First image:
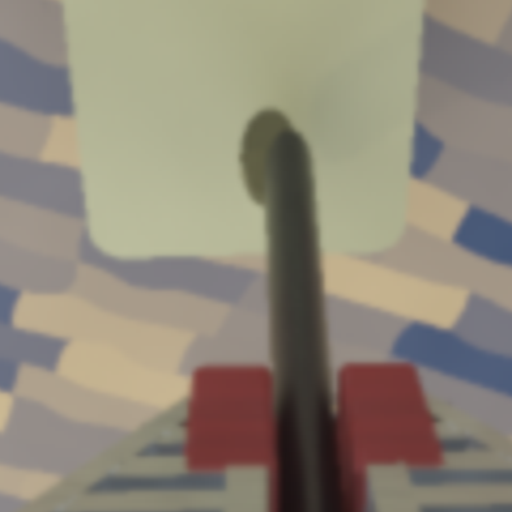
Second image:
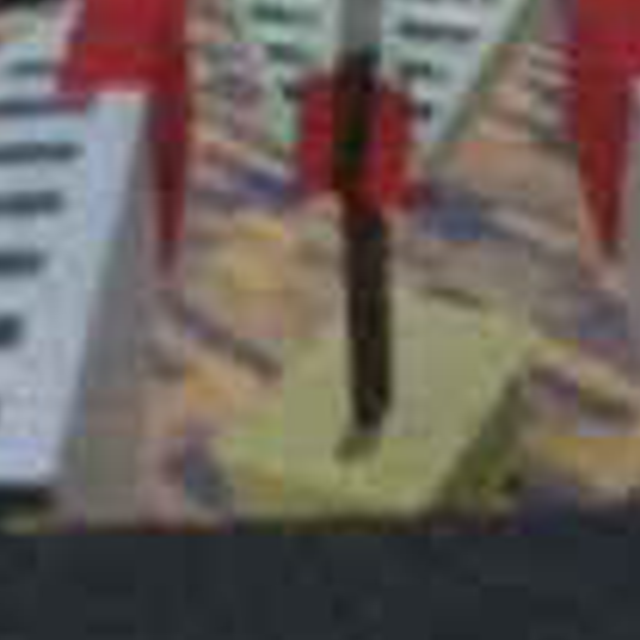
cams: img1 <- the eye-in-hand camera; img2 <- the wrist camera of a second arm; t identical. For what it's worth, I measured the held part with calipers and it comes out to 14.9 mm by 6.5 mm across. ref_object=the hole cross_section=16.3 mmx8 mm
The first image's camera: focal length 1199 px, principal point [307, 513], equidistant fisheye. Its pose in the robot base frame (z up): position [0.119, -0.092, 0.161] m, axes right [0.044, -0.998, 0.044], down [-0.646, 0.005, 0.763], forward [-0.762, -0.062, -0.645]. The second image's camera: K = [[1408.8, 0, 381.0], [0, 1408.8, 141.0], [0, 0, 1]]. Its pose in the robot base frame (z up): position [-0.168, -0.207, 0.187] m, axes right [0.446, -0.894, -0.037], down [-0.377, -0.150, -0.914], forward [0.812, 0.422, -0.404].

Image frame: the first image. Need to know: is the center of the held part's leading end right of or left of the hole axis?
right
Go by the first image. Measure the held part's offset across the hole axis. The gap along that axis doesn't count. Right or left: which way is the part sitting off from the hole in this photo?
right
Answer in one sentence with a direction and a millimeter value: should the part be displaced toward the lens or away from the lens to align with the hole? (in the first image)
It should be displaced 1.4 mm away from the lens.
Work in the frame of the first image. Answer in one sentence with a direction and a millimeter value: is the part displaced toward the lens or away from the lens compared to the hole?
It is displaced 1.4 mm toward the lens.
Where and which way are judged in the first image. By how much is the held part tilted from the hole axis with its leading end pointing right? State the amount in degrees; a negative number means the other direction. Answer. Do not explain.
0
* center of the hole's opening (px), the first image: [269, 159]
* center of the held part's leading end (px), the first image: [288, 177]
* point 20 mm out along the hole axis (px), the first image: [272, 248]
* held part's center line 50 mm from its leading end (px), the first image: [306, 459]
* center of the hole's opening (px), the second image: [360, 439]
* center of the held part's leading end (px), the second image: [373, 409]
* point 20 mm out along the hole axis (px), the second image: [355, 351]
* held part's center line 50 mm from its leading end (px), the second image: [363, 175]
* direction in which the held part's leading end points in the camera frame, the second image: [0.04, 0.91, 0.40]
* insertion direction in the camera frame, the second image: [0.04, 0.91, 0.40]
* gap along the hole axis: 6.6 mm
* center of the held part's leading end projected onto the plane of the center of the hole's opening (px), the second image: [374, 438]
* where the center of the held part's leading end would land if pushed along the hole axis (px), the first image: [287, 150]
